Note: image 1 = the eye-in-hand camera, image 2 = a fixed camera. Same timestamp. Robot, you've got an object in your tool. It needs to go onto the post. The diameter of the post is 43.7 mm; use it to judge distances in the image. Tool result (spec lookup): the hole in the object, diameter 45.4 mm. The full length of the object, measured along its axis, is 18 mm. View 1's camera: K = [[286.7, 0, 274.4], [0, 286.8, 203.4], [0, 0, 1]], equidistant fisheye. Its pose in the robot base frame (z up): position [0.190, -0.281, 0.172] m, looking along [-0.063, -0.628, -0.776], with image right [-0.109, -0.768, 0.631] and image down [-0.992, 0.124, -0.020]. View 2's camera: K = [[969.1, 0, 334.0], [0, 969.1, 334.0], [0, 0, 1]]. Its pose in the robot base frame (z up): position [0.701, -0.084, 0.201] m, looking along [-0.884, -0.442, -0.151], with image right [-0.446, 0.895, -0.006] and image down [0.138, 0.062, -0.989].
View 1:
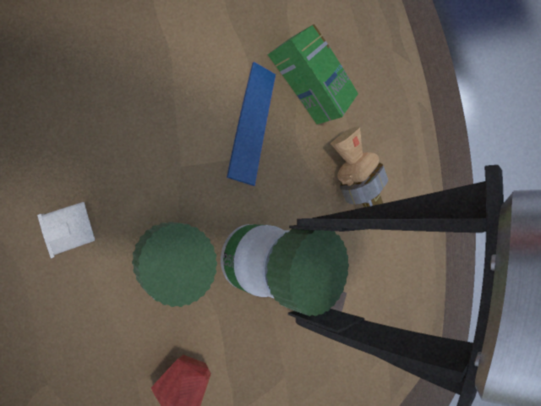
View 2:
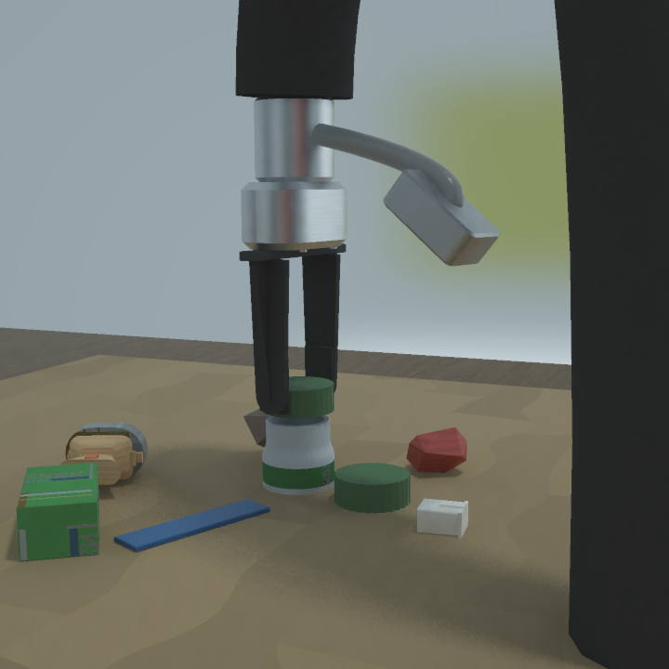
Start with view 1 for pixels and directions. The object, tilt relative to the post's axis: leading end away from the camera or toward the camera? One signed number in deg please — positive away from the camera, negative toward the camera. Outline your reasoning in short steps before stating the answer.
If it were straight, the object would be seen about 45° from end-on
It's seen about 45° from end-on
Its tail end leans 45 - 45 = 0°
Answer: 0
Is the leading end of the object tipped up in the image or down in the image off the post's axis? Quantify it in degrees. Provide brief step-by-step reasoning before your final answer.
Leading end at [299, 268]
10 mm back along its center line: [311, 270]
If it were straight, that would be at [311, 270]
The difference has a component of 0.0 px up in the image
At about 1.76 px/mm, that's 0.0 / 1.76 = 0.0 mm
Its tail end leans asin(0.0 / 10) = 0° that way
Answer: 0°
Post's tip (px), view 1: [292, 266]
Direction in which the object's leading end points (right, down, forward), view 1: [-0.63, 0.02, 0.78]
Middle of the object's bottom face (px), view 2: [298, 409]
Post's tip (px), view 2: [298, 418]
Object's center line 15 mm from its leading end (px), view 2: [297, 388]
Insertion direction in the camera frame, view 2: [0.01, 0.99, 0.15]
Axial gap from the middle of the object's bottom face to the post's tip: 6.3 mm
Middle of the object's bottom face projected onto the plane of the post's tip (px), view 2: [298, 418]
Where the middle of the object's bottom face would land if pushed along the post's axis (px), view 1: [292, 266]
